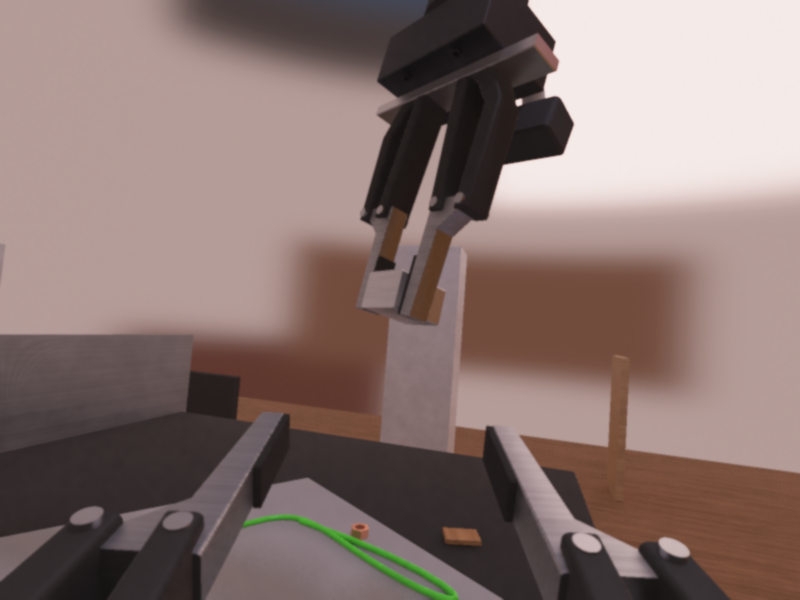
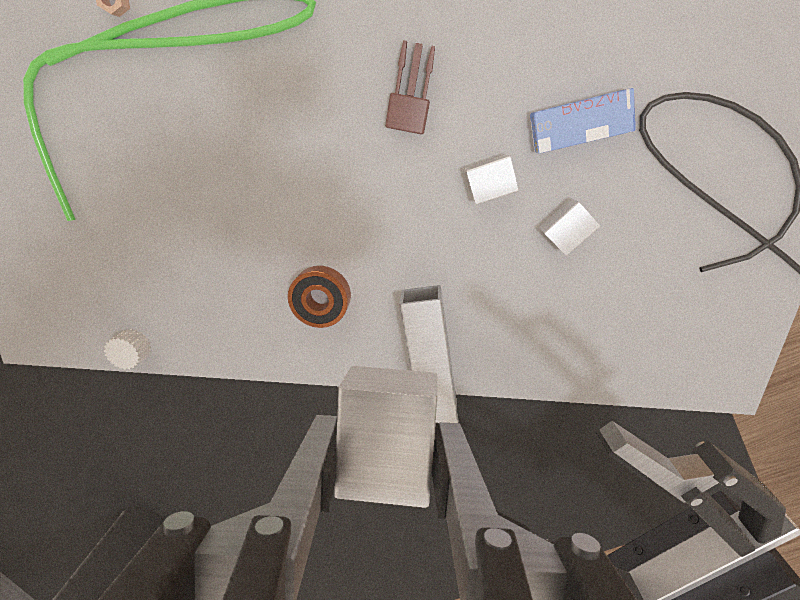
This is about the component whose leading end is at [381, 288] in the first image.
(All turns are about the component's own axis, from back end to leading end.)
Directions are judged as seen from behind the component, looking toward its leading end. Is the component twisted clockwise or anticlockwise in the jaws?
clockwise
